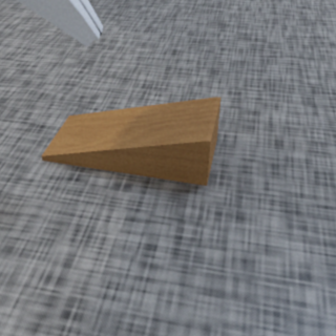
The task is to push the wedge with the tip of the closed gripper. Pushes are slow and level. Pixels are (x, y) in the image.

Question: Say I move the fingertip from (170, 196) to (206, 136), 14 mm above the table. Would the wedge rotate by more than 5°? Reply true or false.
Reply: true
